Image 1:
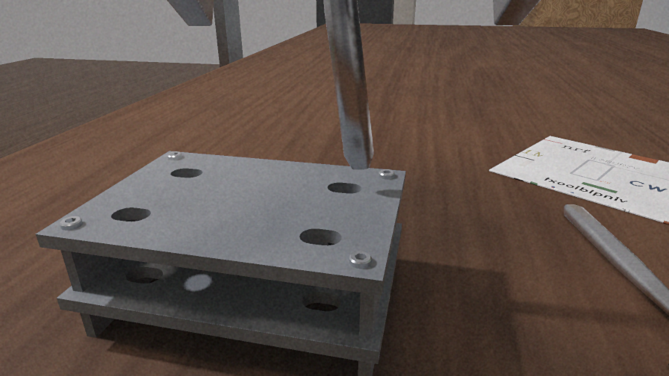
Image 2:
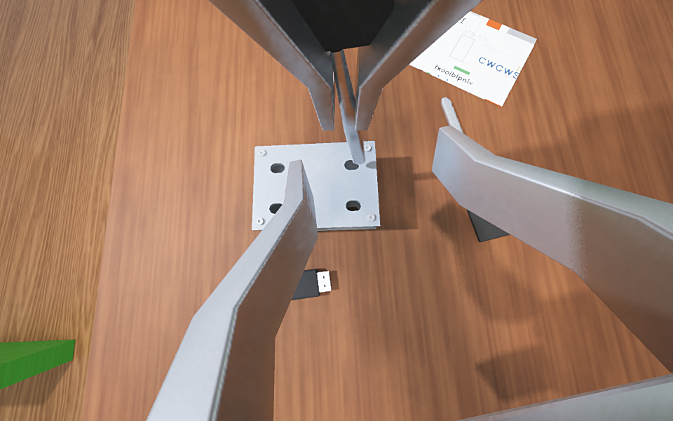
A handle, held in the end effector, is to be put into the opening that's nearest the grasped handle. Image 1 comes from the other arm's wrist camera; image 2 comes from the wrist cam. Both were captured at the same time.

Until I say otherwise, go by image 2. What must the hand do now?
Tilt the handle's tail end 8 deg right, pivoting on its lower end. Roll it 3 deg counterclockwise, as seen from its tail end. Shift the handle 5.0 mm left. Then slide it straight in.
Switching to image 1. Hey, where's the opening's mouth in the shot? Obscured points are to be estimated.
(344, 187)
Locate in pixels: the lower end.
(360, 167)
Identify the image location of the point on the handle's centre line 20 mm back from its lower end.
(352, 97)
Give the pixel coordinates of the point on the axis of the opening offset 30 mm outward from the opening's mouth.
(345, 85)
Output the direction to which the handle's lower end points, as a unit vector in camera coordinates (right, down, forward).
[0.14, 0.91, 0.39]
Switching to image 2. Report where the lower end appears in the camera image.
(359, 162)
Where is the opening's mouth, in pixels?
(351, 164)
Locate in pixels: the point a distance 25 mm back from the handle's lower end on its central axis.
(355, 144)
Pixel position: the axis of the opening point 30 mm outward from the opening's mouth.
(353, 144)
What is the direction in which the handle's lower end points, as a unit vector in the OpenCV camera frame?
[0.18, 0.17, 0.97]
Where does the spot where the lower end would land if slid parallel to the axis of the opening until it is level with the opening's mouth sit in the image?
(358, 166)
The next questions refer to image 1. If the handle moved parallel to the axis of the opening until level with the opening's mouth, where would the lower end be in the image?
(359, 191)
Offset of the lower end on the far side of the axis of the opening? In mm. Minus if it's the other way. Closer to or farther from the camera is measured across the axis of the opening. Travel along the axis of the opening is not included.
-2.1
